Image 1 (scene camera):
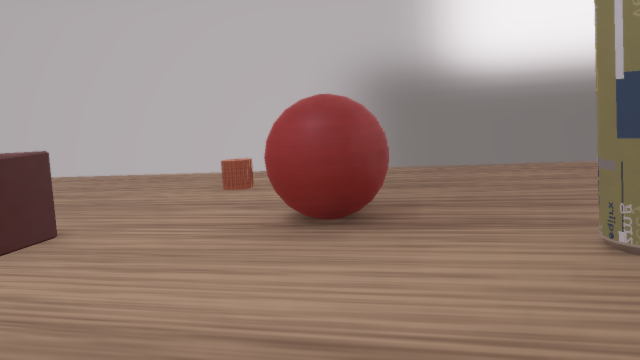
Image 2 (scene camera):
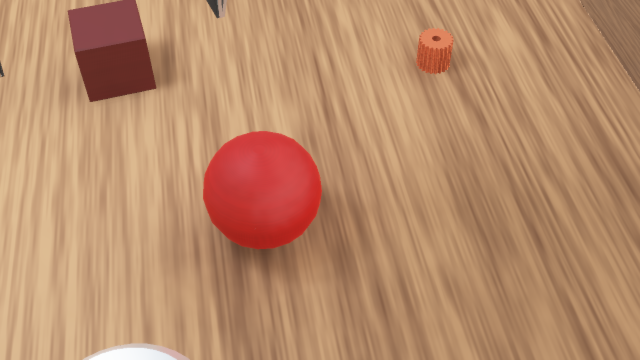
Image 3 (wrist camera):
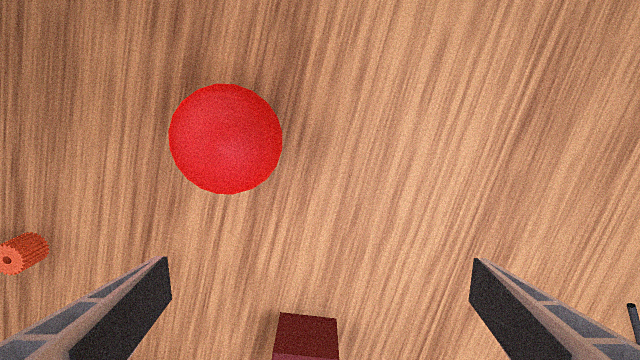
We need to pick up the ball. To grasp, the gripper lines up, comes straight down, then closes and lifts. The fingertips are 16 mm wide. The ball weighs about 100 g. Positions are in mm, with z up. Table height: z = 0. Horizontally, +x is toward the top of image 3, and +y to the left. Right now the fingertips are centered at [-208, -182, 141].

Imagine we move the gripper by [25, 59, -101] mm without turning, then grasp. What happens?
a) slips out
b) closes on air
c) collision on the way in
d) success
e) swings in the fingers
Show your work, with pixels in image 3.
Open fingertips: [143, 156] and [308, 157]
Their height above the table: 39 mm
Way in: clear.
The fingers overlap it by 29 mm from their tips.
Width at the pads: 66 mm
Once gripped, the pads press on it about 10° from head-on.
Weight: about 100 g
Center of mass: [228, 140], 10 mm horizontally from the middle of where it's gripped
The pads can hold that.
Answer: d

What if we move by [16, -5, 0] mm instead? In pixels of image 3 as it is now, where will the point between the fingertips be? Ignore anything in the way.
[336, 236]

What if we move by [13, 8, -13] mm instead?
[299, 228]

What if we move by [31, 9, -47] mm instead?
[300, 164]

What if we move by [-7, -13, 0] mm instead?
[357, 297]

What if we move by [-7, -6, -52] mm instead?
[332, 236]

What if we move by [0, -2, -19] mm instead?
[324, 254]

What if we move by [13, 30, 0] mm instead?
[230, 243]
